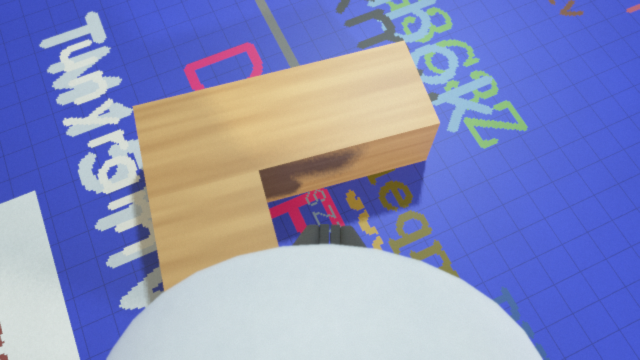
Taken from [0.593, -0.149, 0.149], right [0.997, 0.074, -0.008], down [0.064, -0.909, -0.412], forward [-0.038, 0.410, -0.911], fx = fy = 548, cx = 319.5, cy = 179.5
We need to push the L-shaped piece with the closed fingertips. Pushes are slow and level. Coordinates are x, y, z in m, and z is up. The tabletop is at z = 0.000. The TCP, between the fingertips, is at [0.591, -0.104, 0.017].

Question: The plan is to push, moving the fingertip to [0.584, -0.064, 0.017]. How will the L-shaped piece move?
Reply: It slides, and turns counterclockwise by about 25° (seen from above).
